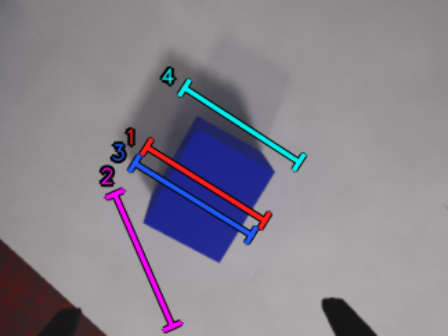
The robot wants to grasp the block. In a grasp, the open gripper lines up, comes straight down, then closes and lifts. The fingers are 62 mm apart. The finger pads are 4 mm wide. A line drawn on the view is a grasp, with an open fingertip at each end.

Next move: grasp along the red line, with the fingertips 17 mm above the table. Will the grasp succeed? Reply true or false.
true
